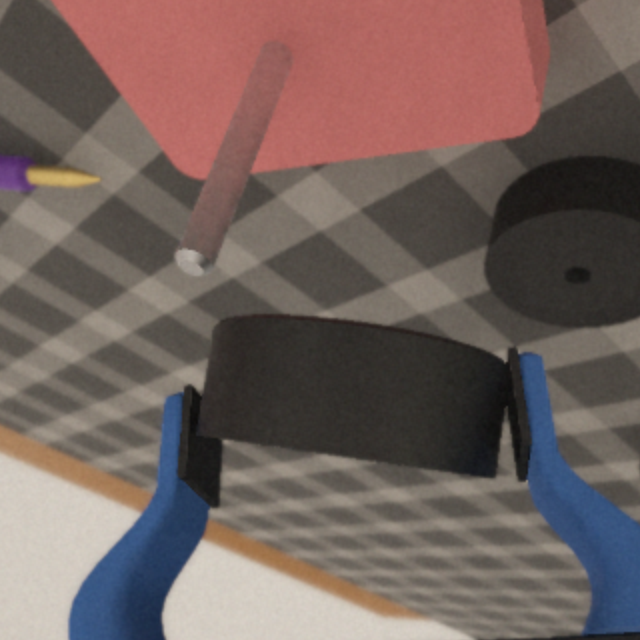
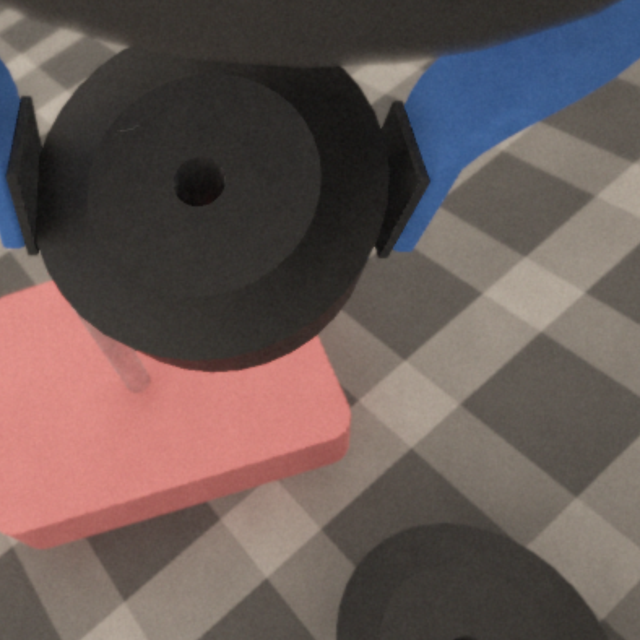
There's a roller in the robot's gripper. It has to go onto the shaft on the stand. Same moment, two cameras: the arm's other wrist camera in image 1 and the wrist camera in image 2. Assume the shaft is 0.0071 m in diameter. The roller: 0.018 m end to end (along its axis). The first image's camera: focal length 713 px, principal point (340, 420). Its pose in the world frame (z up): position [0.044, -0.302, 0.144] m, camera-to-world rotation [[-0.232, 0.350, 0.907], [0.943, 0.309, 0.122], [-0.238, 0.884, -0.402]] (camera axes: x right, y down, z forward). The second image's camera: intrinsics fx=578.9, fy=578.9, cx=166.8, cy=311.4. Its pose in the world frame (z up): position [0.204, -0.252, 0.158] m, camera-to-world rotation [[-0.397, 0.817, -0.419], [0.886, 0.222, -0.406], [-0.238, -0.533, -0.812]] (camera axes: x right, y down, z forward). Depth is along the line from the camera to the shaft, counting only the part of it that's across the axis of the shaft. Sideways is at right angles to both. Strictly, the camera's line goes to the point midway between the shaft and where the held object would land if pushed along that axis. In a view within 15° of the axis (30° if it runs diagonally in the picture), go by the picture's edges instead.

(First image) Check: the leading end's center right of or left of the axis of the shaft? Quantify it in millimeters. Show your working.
Leading end at (361, 349), shaft at (191, 268)
Gap along the axis ≈ 9.0 mm
Pushed straight on, it lands at (373, 305)
Its miss has a component of 184.0 px right
Scale that way ≈ 5.76 px/mm
Offset = 184.0 / 5.76 = 31.9 mm
Answer: Right, 31.9 mm
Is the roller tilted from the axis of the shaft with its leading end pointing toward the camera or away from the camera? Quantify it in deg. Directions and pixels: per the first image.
Toward, 19 degrees
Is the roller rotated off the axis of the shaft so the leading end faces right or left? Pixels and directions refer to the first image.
Left
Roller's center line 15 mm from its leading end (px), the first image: (348, 437)
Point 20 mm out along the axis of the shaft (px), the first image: (152, 364)
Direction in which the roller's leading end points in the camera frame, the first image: [0.15, -0.99, 0.05]
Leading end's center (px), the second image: (216, 225)
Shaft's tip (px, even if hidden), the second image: (59, 259)
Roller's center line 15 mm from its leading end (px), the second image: (202, 190)
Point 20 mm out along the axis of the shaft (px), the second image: (13, 187)
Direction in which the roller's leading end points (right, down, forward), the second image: [0.21, 0.19, 0.96]
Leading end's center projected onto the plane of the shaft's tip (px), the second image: (224, 258)
